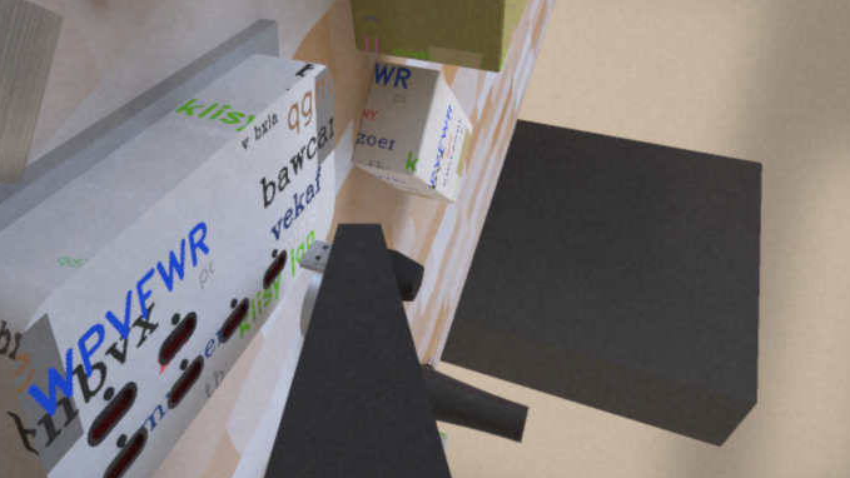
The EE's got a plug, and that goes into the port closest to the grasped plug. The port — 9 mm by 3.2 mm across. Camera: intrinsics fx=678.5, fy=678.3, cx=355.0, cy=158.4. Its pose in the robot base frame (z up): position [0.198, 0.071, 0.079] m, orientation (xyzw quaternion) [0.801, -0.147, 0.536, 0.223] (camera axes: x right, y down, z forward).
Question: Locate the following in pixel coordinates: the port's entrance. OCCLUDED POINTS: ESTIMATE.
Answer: [275, 269]
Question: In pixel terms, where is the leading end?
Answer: [307, 253]
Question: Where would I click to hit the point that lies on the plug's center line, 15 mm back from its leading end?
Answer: [373, 271]
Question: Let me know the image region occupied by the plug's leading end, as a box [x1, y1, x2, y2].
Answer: [298, 239, 315, 267]
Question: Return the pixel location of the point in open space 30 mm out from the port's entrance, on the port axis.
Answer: [406, 306]
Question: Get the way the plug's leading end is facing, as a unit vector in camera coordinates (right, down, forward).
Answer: [-0.92, -0.20, 0.33]
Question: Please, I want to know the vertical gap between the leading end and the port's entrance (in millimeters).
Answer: 6.9
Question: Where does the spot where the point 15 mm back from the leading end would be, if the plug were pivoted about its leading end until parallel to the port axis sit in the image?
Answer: [373, 271]
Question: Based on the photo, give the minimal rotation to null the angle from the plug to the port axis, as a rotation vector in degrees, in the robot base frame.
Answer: [0, 0, 0]
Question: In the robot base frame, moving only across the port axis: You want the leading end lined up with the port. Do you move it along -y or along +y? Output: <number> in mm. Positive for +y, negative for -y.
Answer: -4.9
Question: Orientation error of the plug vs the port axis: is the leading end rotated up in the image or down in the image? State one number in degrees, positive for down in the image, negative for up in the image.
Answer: -0.1
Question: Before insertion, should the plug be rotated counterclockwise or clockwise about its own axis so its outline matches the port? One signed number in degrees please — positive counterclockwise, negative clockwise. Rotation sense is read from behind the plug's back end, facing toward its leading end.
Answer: 0.0
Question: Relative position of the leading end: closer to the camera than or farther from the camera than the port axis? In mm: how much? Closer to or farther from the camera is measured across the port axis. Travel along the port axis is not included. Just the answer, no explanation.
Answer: 1.7 mm closer
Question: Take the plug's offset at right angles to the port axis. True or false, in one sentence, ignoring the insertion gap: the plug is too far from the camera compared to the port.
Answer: False, it is not too far from the camera.
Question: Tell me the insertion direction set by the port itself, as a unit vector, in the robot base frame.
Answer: [0.00, 0.00, -1.00]
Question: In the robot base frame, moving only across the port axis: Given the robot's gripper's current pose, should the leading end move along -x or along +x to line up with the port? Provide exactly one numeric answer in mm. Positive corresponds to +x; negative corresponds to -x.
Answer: -2.2
